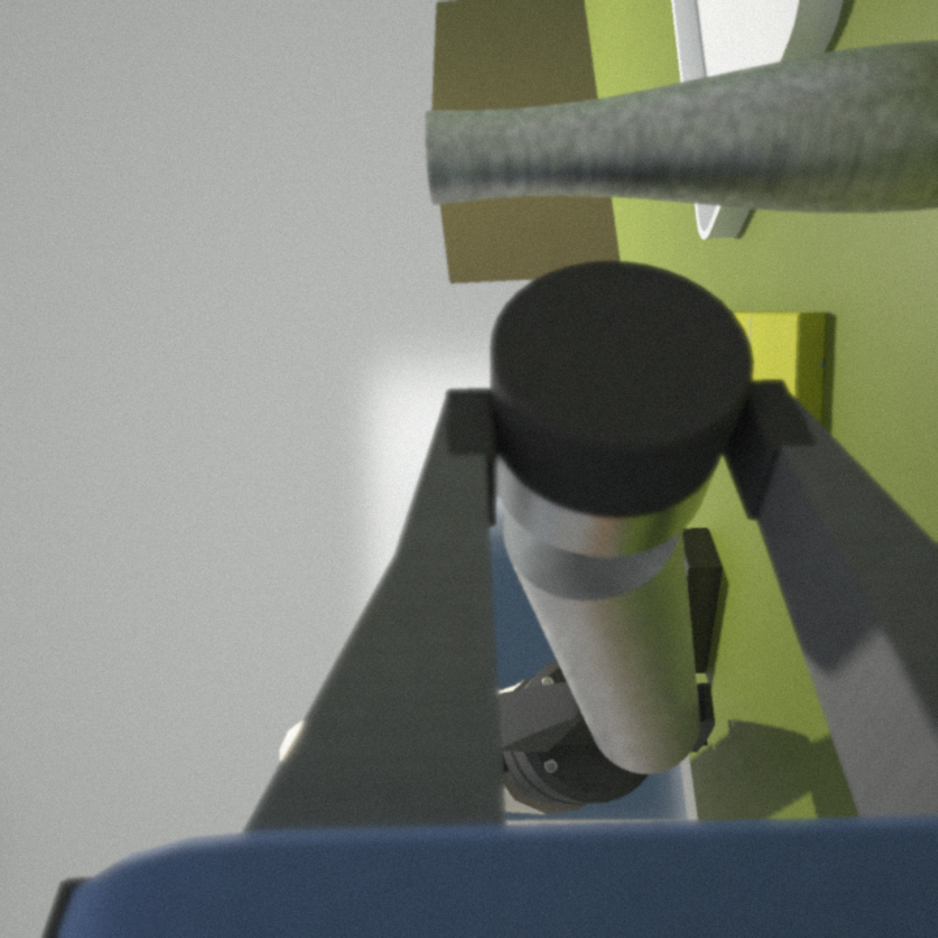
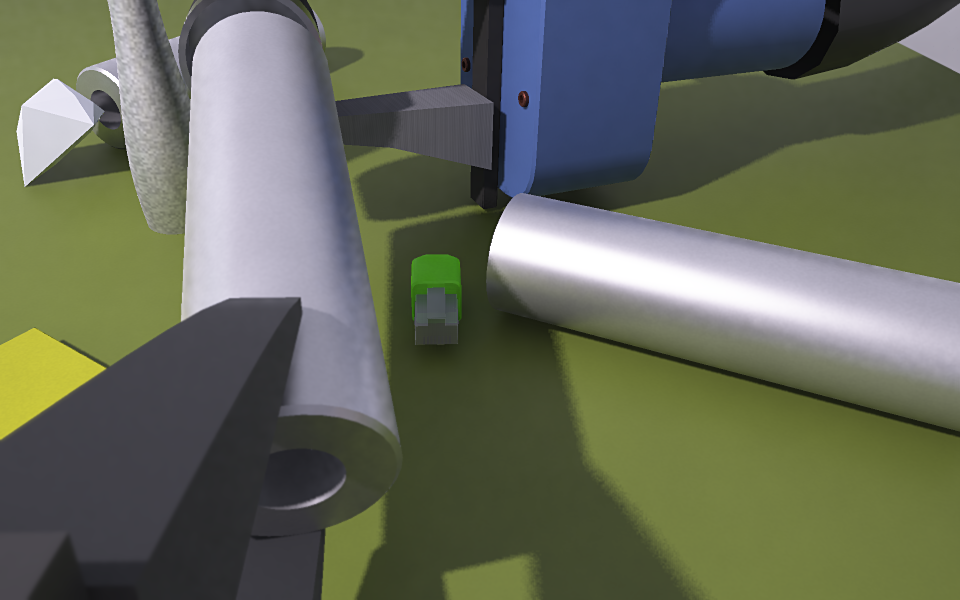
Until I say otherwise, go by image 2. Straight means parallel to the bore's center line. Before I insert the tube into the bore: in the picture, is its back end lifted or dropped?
Dropped
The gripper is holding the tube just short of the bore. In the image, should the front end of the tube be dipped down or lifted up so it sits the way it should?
down
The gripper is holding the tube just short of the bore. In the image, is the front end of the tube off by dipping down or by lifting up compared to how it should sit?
up
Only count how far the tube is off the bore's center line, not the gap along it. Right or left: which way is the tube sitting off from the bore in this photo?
right
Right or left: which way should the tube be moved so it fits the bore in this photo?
left
